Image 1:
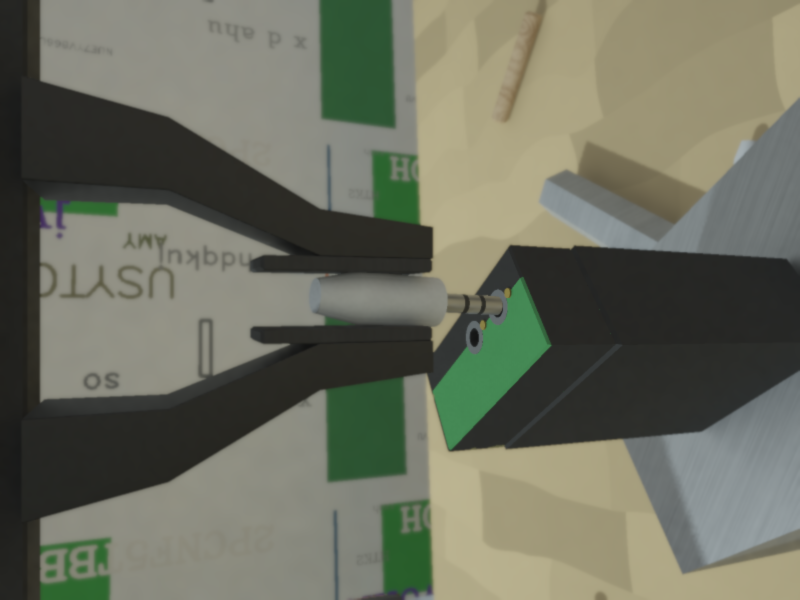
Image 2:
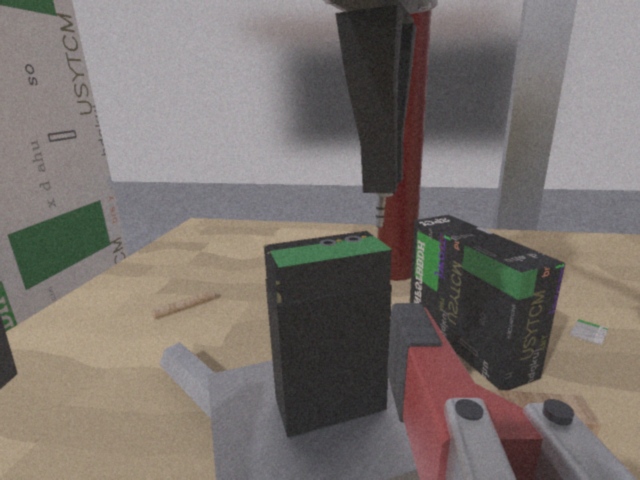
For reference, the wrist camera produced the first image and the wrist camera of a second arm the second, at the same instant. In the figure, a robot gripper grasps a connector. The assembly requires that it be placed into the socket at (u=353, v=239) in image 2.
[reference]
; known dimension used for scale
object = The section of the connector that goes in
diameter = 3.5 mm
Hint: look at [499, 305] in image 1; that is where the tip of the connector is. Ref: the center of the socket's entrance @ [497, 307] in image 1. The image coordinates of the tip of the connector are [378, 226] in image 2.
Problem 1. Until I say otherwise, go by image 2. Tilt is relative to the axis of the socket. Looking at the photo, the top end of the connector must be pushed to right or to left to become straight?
left
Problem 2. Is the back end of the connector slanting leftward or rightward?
It slants rightward.
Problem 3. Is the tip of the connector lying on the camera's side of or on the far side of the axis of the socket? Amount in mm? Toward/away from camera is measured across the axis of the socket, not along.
1.8 mm to the camera's side
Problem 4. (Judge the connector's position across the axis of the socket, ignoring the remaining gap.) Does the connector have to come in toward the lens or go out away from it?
out
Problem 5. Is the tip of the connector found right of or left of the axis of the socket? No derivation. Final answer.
Right
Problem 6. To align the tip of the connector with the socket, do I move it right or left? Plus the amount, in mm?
10.5 mm left
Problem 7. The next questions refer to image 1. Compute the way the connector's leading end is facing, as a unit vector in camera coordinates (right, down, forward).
[0.89, 0.05, 0.46]
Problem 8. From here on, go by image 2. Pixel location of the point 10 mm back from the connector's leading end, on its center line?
[380, 203]
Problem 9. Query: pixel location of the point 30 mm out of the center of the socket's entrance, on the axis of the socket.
[353, 169]
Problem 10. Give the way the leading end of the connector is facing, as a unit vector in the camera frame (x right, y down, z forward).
[-0.05, 0.94, 0.35]
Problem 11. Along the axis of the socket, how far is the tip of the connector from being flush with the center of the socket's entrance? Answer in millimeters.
6.4 mm
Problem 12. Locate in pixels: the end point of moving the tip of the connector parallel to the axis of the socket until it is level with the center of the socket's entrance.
[378, 240]
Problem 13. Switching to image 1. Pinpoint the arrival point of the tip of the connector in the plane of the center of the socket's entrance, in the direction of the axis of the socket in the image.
[527, 306]
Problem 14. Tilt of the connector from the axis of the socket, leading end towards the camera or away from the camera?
Away
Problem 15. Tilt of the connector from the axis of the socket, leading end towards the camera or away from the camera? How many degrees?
4° away
